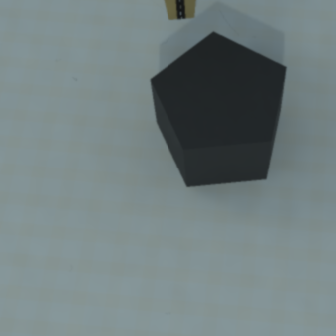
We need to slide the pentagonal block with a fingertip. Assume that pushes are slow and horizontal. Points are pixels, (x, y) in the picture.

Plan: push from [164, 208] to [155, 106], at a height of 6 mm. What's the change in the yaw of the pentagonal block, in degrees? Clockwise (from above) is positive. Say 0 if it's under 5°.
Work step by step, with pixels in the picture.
In the picture, it goes mostly up.
The center of mass is at [221, 114]. Projected to the push's height, it's at [221, 129].
The push's line passes left of the center of mass.
Pushing up, left of the center of mass, turns it clockwise.
Answer: 15
